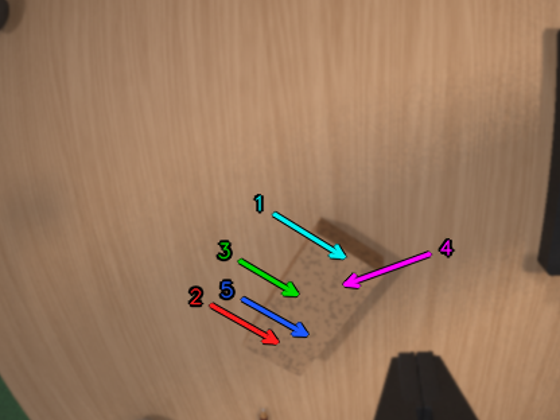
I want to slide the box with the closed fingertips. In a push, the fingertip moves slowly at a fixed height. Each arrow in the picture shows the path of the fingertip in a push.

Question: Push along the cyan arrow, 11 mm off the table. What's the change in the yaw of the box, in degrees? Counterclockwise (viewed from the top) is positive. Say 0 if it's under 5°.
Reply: -28
